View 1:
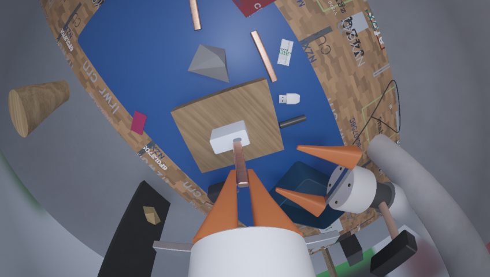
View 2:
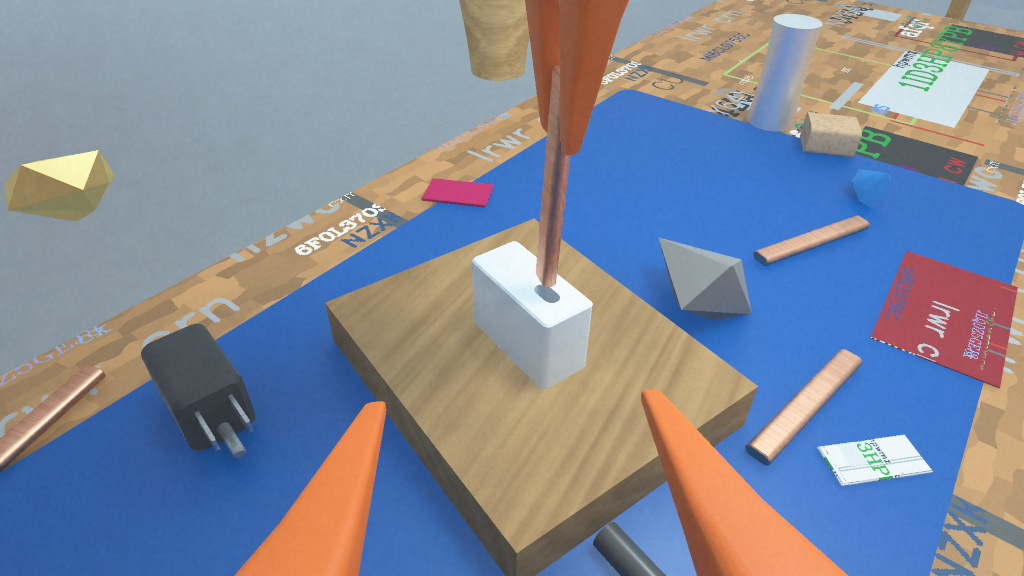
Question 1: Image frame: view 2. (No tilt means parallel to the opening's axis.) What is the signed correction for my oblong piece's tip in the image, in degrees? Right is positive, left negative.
2°
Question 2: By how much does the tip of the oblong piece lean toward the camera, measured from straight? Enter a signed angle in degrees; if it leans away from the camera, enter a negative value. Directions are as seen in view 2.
-2°
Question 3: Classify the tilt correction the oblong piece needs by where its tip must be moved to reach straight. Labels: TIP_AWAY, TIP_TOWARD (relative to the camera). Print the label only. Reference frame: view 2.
TIP_TOWARD
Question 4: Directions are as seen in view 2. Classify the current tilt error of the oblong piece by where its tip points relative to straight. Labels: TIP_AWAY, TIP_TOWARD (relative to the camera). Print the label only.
TIP_AWAY
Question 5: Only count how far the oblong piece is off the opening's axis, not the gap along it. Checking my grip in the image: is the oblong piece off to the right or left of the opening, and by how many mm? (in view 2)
Left, 1 mm
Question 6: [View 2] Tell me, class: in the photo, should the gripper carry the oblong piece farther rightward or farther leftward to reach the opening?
It should carry it farther rightward.
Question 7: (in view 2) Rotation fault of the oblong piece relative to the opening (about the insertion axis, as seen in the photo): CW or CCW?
CW
